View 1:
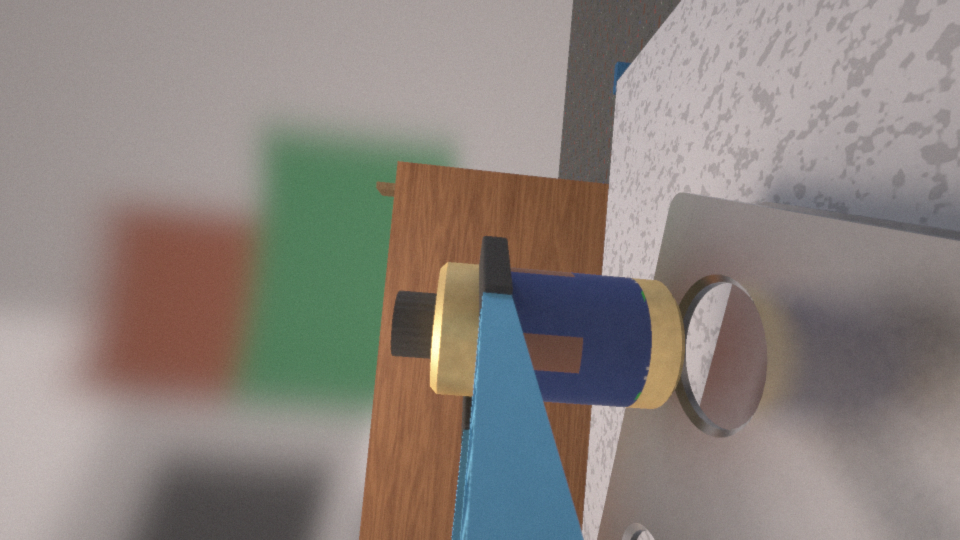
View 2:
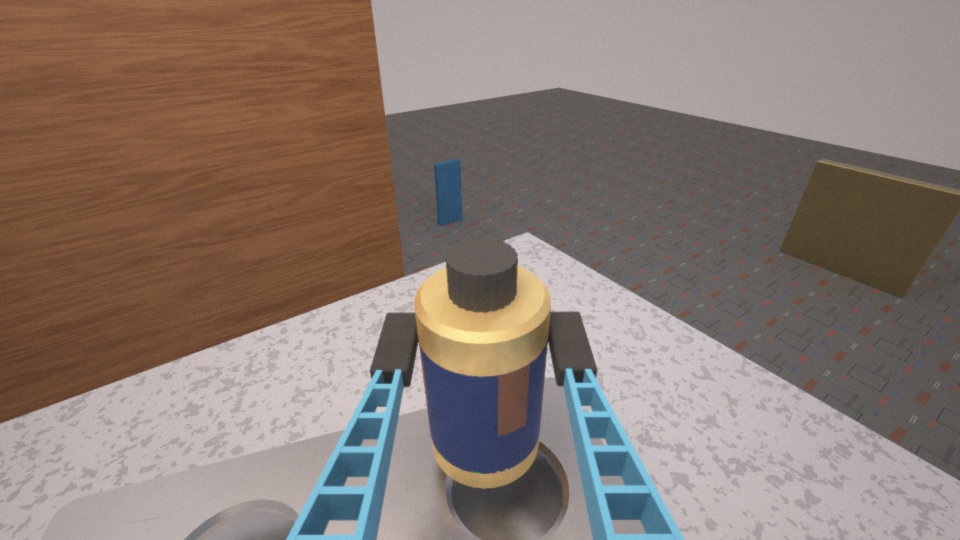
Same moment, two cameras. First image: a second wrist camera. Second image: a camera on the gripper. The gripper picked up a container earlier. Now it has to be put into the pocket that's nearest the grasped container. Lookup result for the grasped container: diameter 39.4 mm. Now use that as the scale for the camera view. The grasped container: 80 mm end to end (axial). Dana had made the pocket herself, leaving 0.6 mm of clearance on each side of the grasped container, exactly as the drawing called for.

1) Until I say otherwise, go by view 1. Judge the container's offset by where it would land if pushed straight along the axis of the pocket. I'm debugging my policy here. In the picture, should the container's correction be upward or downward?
Downward

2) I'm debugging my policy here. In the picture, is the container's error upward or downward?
Upward

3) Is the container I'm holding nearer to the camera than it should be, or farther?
It's farther than it should be.

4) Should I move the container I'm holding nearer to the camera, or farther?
I should move it nearer.

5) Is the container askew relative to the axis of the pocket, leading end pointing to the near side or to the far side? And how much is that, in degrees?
0°

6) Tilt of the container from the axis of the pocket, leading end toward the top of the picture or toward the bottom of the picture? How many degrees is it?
0°
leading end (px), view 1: [654, 343]
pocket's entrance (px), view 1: [709, 353]
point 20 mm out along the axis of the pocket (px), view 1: [640, 347]
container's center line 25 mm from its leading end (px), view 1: [575, 337]
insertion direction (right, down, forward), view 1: [0.99, 0.09, 0.06]
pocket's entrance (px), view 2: [506, 483]
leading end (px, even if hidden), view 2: [485, 440]
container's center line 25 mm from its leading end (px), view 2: [484, 394]
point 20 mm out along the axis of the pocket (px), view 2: [508, 449]
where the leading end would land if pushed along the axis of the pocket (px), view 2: [485, 455]
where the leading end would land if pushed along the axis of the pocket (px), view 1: [683, 345]
